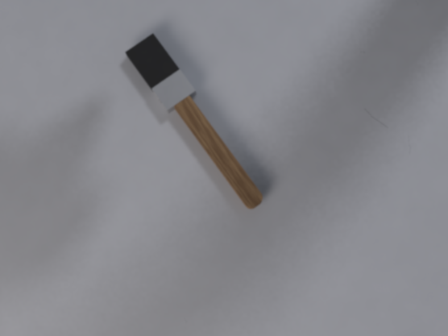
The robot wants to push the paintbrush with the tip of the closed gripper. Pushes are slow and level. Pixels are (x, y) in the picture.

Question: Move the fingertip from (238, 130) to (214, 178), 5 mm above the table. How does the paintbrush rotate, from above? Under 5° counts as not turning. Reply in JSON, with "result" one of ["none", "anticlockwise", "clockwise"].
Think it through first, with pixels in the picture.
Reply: In the picture, it goes mostly down.
The center of mass is at (189, 112).
The push's line passes right of the center of mass.
Pushing down, right of the center of mass, turns it clockwise.
Answer: {"result": "clockwise"}
